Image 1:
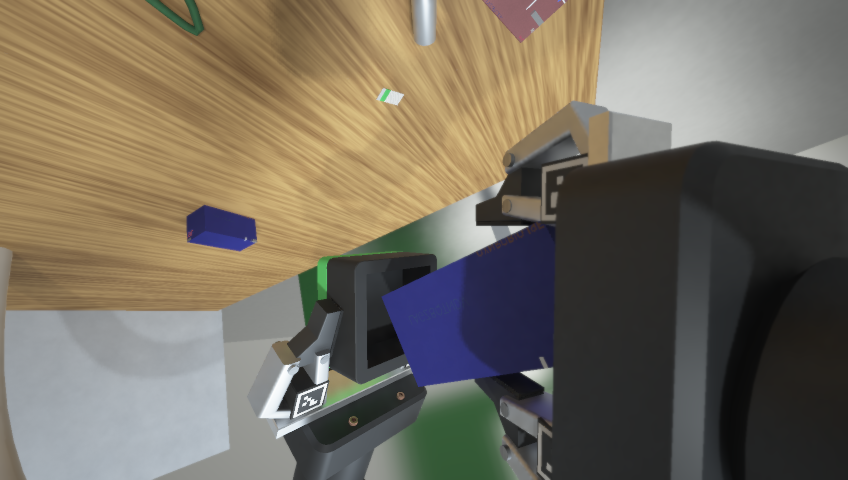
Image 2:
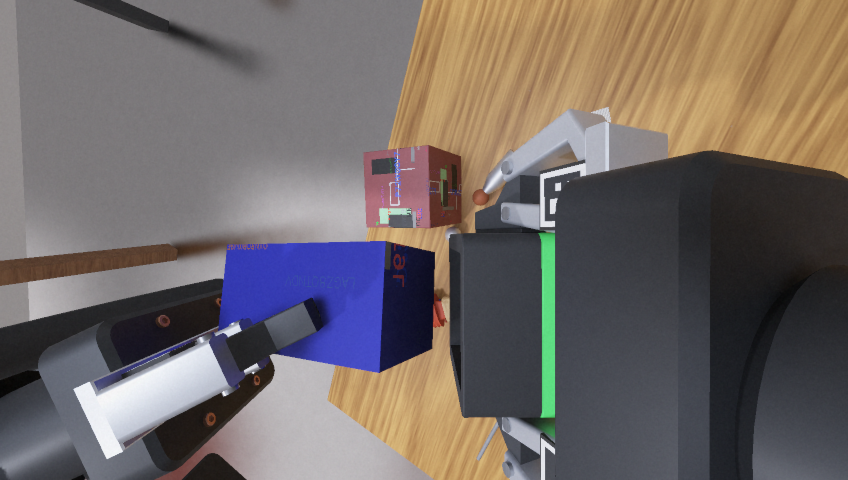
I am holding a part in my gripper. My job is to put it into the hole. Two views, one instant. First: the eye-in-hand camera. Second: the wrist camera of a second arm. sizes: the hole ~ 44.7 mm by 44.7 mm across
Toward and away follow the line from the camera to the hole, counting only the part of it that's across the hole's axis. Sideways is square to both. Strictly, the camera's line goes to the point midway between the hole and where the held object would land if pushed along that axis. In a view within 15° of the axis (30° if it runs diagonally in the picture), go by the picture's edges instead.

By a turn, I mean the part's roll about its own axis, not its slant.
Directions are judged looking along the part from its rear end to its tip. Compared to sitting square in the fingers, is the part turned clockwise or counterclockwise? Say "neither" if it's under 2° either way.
Counterclockwise
